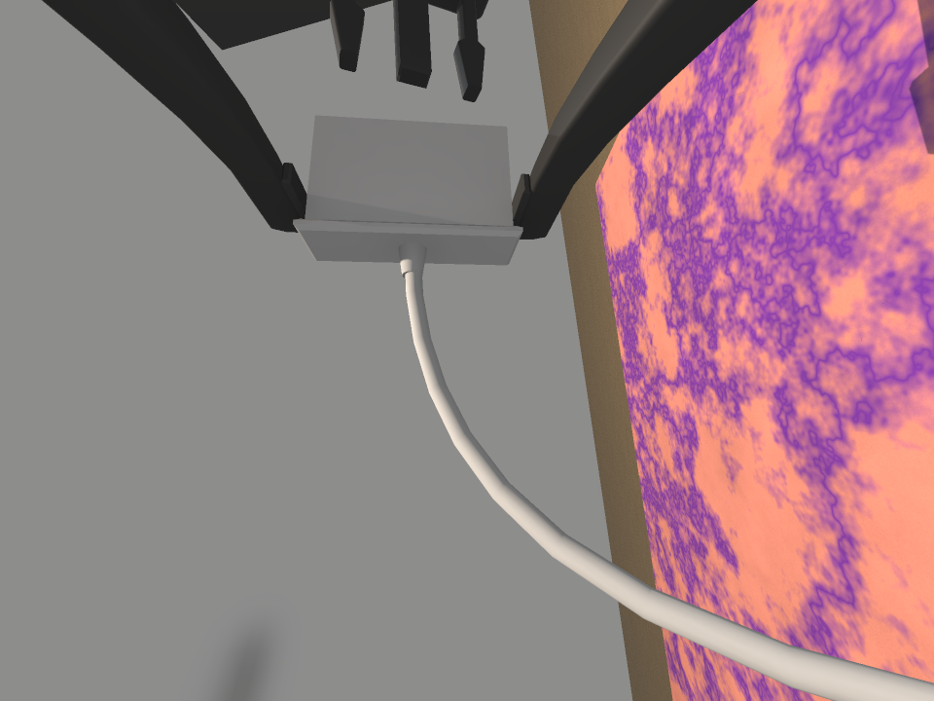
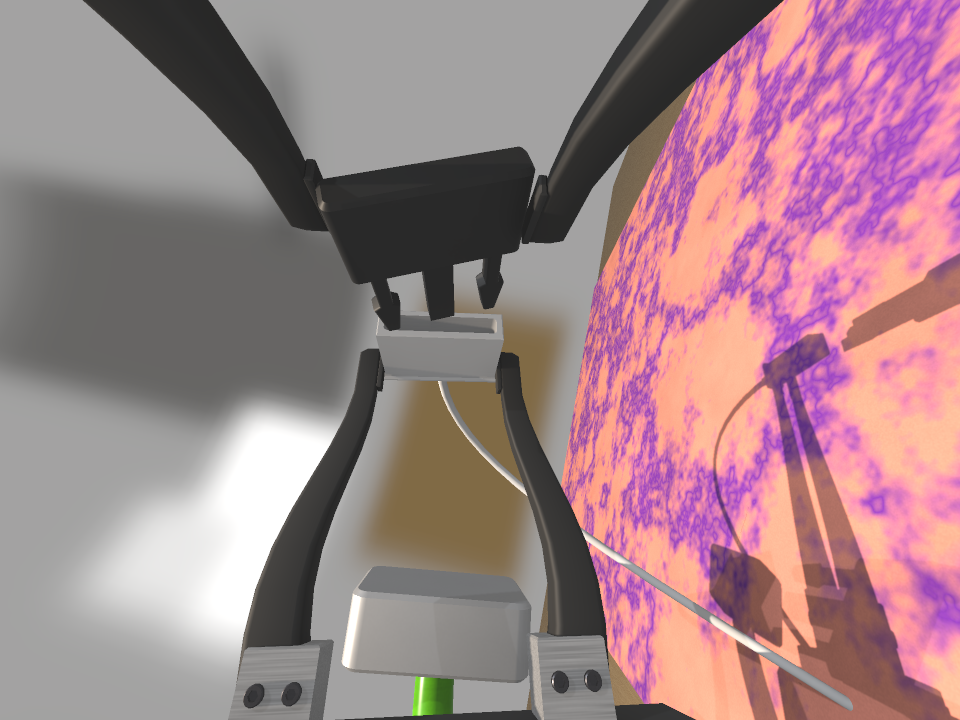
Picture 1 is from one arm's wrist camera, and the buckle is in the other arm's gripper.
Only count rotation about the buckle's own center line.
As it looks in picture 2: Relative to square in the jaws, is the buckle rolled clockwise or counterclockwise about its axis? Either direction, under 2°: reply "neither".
counterclockwise

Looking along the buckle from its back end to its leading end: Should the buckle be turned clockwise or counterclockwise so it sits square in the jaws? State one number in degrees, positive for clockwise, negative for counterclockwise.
15.5
